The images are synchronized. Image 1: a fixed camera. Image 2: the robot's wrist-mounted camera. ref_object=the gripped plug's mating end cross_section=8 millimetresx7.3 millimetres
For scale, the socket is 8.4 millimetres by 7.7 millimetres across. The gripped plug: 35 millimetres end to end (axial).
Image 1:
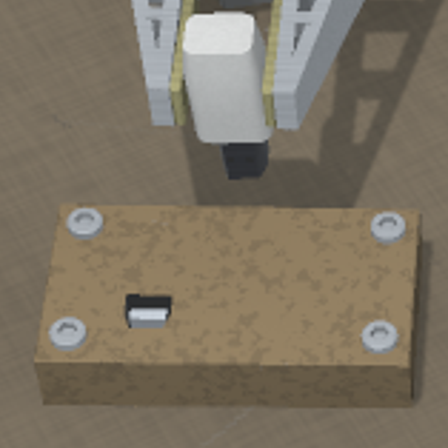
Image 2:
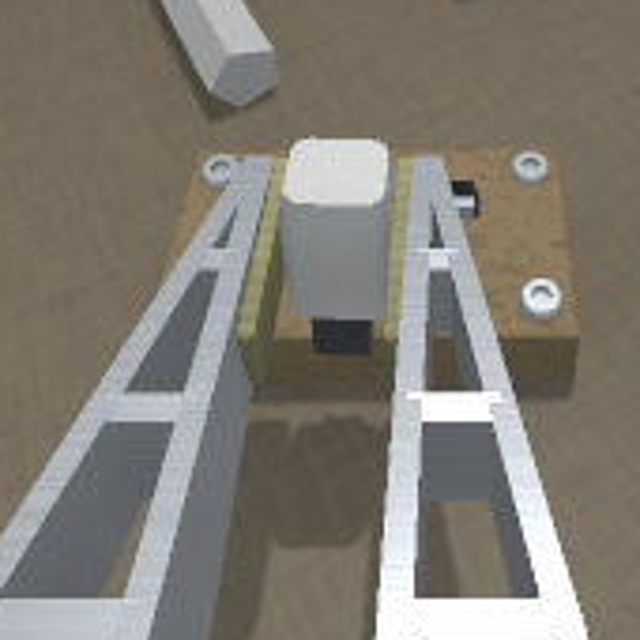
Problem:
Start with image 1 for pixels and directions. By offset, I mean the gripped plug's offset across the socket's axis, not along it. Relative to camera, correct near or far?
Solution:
Near

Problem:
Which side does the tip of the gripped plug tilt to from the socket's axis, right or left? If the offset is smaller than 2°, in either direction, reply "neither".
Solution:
Right
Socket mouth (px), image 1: (147, 311)
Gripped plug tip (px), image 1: (246, 164)
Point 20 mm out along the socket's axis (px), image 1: (134, 241)
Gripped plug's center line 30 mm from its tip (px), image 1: (223, 54)
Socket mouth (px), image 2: (456, 199)
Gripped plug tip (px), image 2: (345, 331)
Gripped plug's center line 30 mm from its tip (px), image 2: (338, 198)
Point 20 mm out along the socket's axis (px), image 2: (455, 120)
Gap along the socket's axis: 8 mm
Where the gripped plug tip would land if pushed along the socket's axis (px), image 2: (349, 359)
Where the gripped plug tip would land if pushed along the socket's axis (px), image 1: (249, 191)
